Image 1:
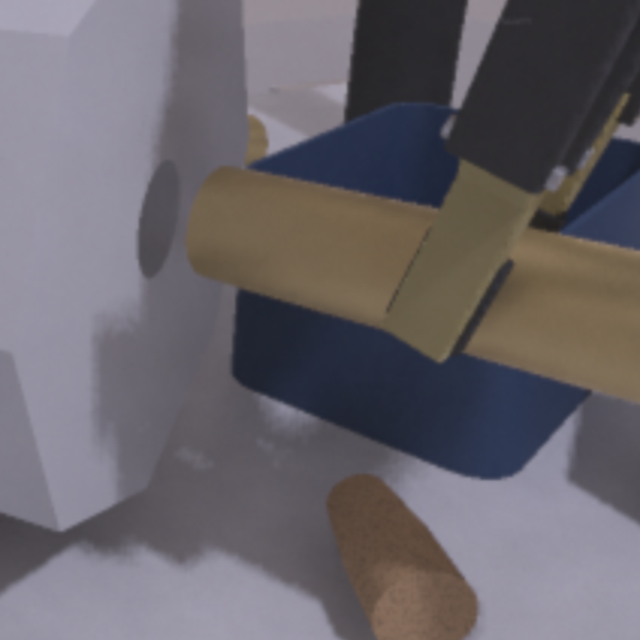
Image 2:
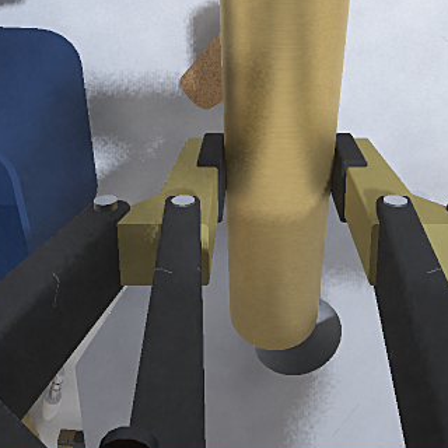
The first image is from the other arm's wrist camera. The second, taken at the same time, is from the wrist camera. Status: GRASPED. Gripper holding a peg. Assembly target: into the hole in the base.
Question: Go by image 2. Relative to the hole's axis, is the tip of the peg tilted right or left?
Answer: left
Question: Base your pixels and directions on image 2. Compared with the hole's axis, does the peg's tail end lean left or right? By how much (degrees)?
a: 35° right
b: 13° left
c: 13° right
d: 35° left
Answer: c
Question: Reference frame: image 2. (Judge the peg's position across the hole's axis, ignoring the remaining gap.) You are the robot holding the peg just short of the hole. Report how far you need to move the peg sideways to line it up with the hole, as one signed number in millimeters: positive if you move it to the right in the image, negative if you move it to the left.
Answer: +5.0 mm
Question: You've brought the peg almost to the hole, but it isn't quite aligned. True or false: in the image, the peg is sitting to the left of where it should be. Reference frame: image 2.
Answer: True
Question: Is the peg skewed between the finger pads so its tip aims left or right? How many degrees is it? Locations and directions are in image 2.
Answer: 0°
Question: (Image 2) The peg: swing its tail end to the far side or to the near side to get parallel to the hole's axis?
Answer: far side
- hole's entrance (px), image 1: (159, 219)
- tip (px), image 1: (217, 221)
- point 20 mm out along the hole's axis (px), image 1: (236, 233)
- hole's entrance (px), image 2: (296, 332)
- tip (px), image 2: (273, 309)
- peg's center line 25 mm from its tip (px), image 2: (275, 258)
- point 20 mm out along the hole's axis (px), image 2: (284, 294)
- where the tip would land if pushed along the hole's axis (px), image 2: (282, 334)
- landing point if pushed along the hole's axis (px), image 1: (166, 212)
